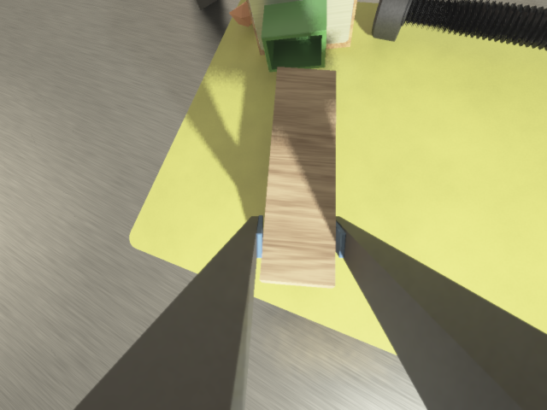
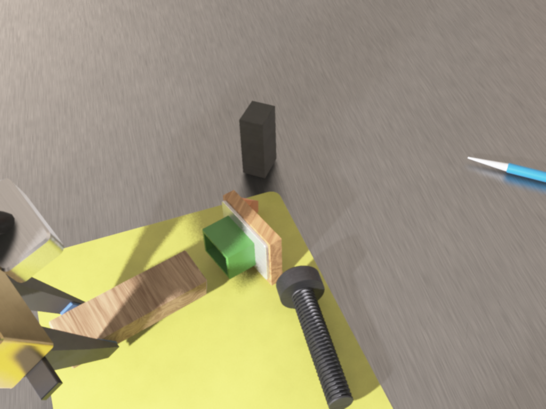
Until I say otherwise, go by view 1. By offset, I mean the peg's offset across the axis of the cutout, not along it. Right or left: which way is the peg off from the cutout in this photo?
It's off to the right.
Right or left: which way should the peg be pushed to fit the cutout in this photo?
It should be pushed to the left.
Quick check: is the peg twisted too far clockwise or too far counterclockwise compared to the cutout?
clockwise
